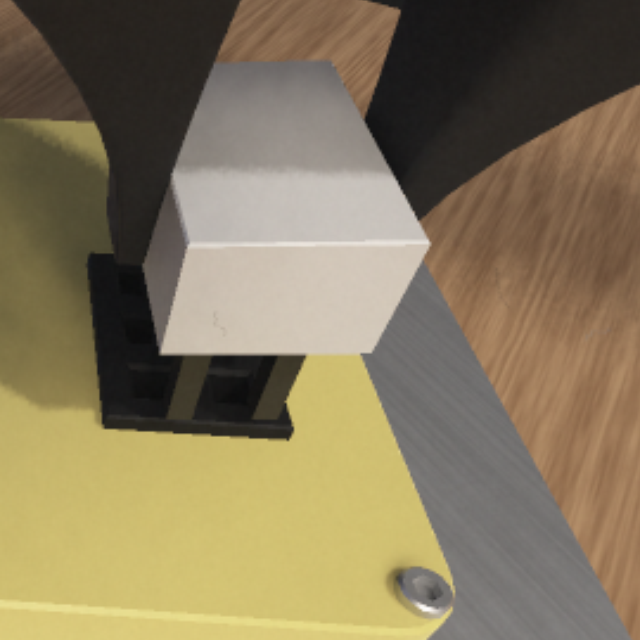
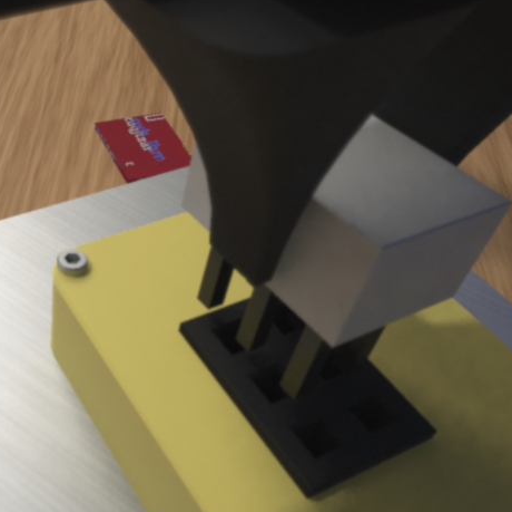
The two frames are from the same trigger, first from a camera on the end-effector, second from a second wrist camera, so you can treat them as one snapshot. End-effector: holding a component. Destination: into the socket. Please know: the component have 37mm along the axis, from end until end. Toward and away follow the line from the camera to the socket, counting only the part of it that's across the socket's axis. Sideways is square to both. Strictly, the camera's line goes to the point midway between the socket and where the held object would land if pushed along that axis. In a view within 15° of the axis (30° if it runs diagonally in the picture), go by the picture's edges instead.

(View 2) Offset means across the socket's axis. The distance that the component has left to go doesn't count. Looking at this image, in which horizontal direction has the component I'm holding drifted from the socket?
To the left.
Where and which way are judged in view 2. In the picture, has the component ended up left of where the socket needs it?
Yes
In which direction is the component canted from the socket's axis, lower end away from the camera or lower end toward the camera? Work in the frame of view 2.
toward
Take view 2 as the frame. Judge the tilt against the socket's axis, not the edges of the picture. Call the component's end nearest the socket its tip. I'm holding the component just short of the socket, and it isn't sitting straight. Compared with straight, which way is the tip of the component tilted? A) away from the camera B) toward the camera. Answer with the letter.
B
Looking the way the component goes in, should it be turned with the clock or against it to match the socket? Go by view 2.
With it
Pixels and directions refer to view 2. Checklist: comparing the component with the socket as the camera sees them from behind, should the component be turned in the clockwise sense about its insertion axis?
Yes
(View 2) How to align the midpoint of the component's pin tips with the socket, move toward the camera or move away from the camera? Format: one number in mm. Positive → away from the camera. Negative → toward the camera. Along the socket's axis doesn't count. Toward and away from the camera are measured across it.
-3.1
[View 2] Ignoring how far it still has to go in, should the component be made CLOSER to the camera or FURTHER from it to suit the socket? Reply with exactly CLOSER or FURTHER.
CLOSER
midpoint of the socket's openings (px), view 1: (181, 330)
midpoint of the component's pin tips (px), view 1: (204, 347)
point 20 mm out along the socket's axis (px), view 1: (214, 230)
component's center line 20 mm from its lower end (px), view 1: (235, 248)
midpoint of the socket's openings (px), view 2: (302, 372)
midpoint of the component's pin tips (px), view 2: (275, 332)
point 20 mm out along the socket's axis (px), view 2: (341, 296)
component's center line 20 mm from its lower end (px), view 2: (310, 245)
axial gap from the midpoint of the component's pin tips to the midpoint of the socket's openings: 3.7 mm
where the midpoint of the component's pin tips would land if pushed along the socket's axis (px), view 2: (270, 345)
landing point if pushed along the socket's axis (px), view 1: (198, 364)
